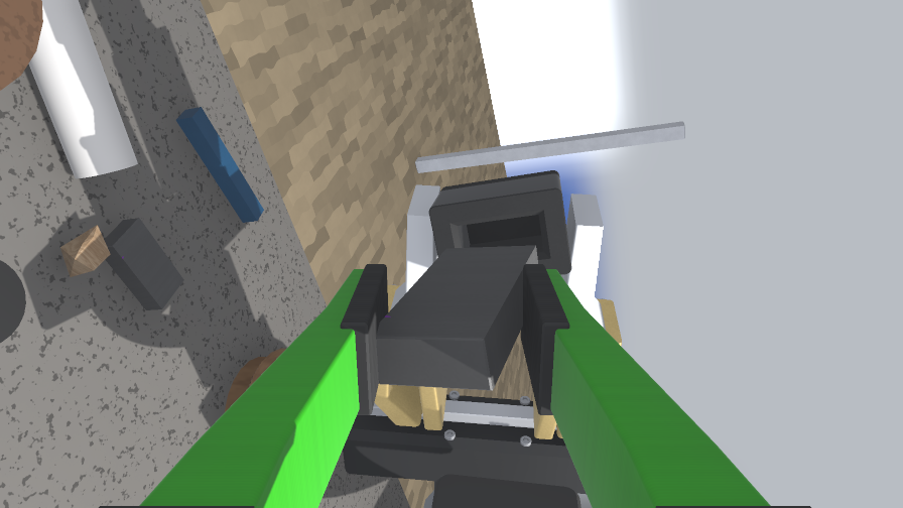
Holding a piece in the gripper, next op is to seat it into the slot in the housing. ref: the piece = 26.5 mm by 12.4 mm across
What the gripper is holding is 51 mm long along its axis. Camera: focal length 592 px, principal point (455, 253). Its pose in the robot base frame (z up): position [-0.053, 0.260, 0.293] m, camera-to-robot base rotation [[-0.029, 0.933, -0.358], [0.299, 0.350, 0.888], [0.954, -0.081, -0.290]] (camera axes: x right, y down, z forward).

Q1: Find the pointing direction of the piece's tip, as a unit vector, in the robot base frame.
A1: [-0.67, 0.73, 0.09]
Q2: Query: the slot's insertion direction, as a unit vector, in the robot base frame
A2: [-0.66, 0.74, -0.12]
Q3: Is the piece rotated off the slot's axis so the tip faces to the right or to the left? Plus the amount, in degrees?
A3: 11 degrees right
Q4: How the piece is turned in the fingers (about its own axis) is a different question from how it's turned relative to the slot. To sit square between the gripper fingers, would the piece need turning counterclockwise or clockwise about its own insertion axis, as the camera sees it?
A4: Clockwise
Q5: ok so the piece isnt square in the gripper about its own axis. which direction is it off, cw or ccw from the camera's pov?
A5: ccw
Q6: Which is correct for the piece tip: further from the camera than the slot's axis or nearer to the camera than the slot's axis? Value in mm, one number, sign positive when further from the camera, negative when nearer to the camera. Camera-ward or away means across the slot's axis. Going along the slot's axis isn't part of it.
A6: -2.3
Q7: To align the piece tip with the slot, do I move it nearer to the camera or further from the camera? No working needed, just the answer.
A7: Further
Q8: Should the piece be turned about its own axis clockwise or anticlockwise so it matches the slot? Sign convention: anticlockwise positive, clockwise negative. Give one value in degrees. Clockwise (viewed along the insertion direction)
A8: 1
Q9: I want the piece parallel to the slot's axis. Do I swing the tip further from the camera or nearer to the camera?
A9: Further
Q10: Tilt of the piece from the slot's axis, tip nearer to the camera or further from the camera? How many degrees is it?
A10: 5 degrees nearer
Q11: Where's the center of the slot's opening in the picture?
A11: (500, 240)
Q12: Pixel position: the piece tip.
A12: (493, 266)
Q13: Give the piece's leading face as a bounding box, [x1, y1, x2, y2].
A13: [446, 244, 541, 286]
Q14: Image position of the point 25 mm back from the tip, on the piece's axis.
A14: (466, 306)
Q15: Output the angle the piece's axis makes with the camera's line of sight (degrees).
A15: 29
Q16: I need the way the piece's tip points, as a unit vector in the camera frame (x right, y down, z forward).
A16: [0.32, -0.38, 0.87]
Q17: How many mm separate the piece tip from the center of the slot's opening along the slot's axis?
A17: 29.4 mm
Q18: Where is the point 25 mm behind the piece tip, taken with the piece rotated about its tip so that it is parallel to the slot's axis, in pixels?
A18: (486, 303)
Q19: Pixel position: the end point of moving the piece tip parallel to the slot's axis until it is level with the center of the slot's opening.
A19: (499, 233)
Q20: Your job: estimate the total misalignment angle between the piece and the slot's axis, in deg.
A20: 12
